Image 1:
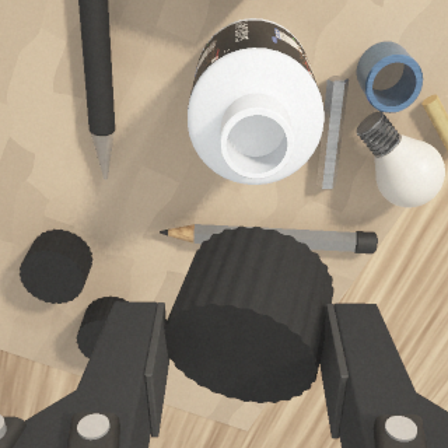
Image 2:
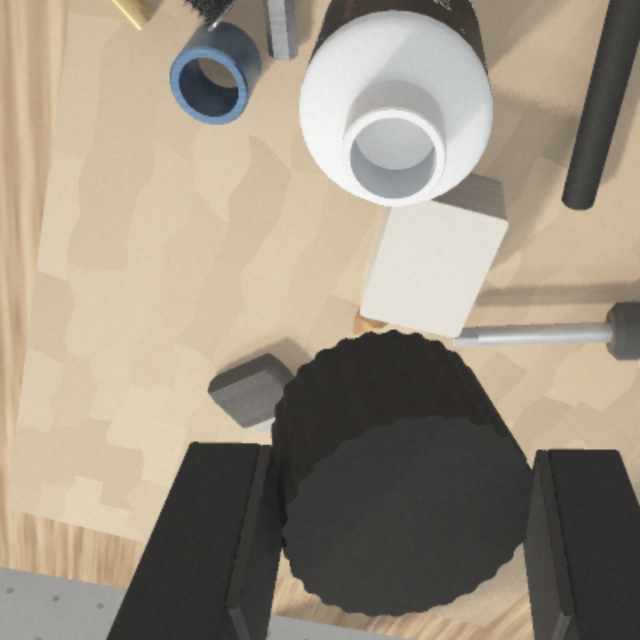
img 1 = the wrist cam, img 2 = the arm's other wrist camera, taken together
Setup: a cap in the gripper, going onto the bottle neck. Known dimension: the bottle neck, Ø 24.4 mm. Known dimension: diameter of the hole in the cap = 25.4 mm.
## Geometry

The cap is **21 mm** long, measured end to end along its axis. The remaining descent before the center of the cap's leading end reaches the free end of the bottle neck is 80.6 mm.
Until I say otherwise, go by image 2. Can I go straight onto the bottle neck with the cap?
No. Tilt the cap's back end 13 degrees to the left and 14 degrees further from the camera, pivoting on its leading end. Move the cap 1 mm to the left and 1 mm nearer to the camera. Then push it straight on.
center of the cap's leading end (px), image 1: (262, 281)
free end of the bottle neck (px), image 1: (256, 145)
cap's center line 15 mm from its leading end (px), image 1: (245, 334)
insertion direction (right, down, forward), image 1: [0.00, -0.58, 0.82]
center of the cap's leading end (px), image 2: (380, 426)
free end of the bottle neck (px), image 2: (393, 160)
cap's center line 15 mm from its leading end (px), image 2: (403, 493)
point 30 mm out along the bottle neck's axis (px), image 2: (388, 231)
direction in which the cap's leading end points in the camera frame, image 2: [-0.22, -0.49, 0.84]
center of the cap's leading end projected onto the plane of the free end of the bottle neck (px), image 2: (396, 163)
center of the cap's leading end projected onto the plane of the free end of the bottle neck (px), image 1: (254, 142)
